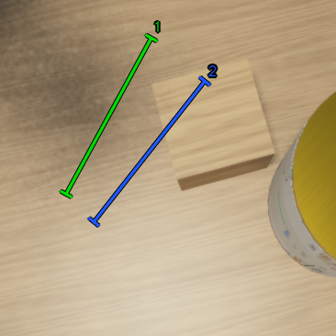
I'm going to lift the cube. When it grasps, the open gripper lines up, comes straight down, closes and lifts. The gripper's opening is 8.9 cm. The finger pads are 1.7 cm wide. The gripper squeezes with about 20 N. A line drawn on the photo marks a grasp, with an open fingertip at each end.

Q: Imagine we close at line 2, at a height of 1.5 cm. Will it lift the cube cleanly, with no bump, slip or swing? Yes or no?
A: No
